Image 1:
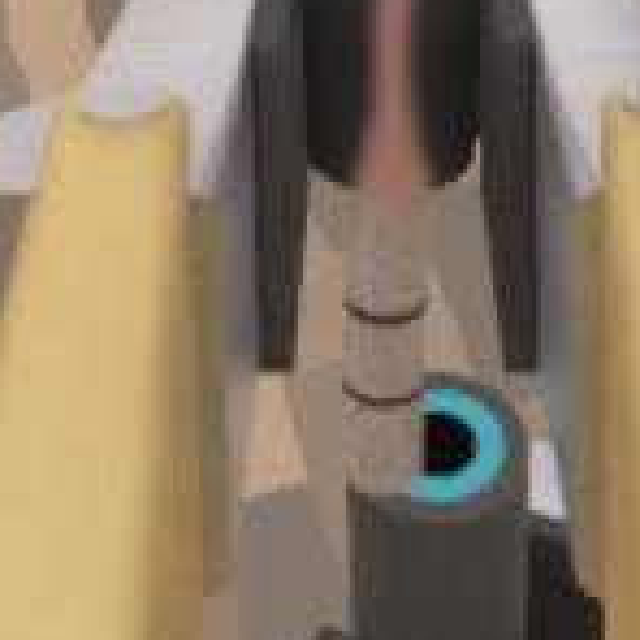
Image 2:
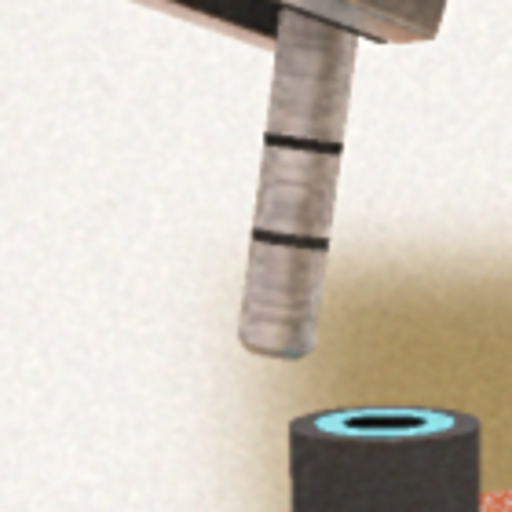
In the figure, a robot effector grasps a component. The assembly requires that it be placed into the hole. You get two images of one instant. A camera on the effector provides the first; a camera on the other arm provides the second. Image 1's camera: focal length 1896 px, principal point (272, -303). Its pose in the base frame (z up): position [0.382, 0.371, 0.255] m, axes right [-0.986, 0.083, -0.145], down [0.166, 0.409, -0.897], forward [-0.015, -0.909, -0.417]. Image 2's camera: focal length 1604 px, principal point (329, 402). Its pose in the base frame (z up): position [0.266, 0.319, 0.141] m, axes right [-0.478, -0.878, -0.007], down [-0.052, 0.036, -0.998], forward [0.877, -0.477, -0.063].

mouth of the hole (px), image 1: (436, 444)
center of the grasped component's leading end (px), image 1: (380, 475)
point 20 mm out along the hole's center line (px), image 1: (435, 267)
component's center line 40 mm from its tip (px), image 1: (391, 24)
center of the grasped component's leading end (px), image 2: (274, 354)
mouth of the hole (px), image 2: (384, 422)
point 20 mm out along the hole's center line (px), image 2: (380, 172)
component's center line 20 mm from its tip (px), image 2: (308, 106)
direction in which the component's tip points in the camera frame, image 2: [-0.14, 0.98, 0.16]
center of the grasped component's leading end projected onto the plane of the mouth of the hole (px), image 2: (276, 421)
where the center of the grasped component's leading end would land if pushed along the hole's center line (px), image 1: (382, 522)
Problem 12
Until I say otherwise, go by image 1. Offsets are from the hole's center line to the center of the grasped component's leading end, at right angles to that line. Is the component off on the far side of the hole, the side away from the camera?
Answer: No
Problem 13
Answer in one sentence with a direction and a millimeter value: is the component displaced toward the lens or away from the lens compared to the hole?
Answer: It is displaced 8 mm toward the lens.
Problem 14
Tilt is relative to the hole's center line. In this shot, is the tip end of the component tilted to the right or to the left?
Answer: It's tilted to the left.
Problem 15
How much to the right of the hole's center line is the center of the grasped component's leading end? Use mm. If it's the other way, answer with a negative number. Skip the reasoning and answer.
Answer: -5
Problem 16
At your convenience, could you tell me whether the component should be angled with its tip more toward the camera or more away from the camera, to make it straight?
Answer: Away
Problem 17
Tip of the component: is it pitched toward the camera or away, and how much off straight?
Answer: Toward, 9°
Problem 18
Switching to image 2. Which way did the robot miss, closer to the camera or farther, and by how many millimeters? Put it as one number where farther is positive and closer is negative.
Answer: +2 mm
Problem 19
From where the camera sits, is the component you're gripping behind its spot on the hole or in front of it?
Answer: Behind
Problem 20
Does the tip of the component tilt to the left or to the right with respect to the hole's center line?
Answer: left
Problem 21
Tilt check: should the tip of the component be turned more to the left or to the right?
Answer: right
